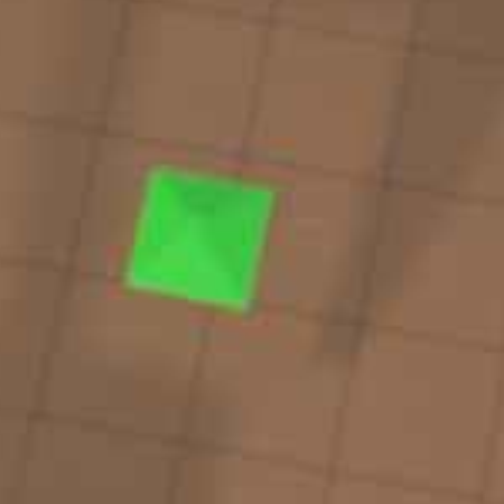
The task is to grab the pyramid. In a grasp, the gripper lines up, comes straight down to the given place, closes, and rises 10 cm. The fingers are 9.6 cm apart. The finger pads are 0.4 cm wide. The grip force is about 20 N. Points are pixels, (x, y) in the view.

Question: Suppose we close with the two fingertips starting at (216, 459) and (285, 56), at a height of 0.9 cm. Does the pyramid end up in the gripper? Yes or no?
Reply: No
